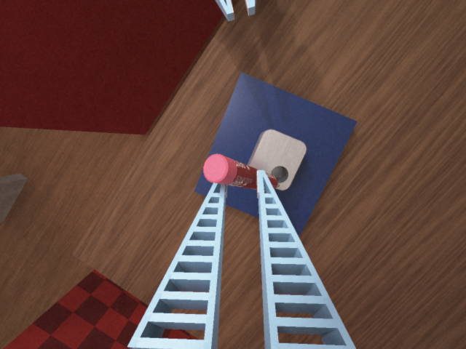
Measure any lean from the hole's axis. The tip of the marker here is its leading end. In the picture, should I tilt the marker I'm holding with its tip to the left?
Yes
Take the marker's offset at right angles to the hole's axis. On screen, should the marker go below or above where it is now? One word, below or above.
above
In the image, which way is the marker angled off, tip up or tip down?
Tip down
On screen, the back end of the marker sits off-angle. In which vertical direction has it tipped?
Up
